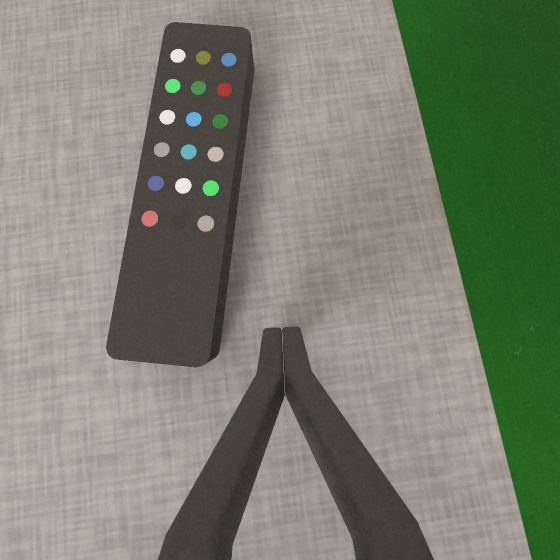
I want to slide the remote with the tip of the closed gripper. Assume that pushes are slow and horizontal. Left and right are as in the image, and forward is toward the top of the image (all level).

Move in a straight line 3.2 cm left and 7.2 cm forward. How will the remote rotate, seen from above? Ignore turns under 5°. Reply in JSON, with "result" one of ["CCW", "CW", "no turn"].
{"result": "no turn"}

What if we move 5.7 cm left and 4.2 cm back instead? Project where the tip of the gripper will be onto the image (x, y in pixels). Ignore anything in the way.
(138, 451)

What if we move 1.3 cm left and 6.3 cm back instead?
(249, 512)

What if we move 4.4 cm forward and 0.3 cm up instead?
(282, 237)

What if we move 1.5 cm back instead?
(282, 381)
